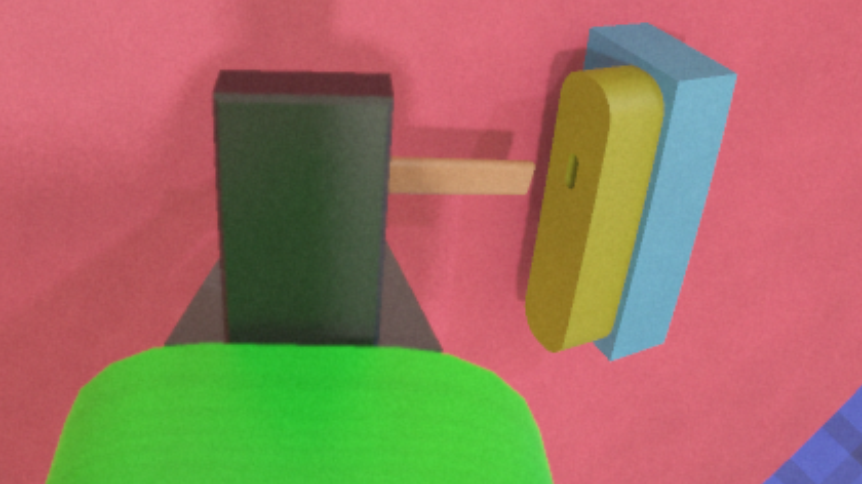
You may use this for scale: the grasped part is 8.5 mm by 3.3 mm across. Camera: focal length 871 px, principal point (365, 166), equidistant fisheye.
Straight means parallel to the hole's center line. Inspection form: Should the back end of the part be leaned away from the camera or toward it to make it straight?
The back end should be leaned 7° away from the camera.

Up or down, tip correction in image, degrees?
Up 9°

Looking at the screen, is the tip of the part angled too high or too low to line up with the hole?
Too low
